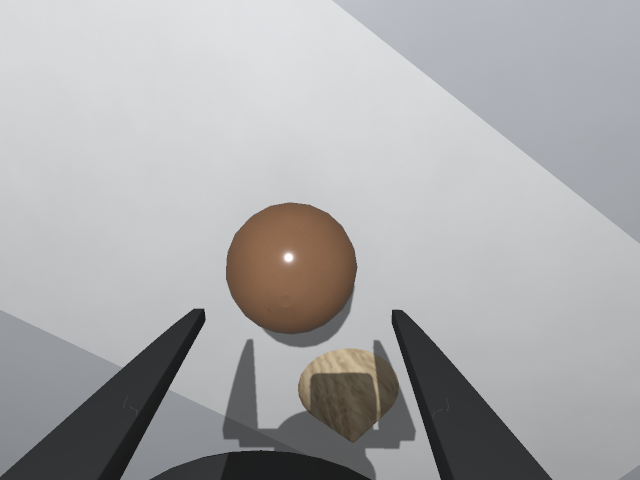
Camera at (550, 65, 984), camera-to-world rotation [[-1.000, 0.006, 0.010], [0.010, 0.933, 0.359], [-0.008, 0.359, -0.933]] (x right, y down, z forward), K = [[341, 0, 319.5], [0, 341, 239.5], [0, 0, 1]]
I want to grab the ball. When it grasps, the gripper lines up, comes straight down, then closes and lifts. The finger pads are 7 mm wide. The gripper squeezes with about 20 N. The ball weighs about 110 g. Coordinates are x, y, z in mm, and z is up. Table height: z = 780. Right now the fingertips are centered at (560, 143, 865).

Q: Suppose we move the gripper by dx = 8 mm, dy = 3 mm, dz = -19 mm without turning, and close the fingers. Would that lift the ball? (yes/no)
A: no

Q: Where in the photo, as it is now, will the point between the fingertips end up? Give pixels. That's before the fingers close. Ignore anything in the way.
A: (284, 298)
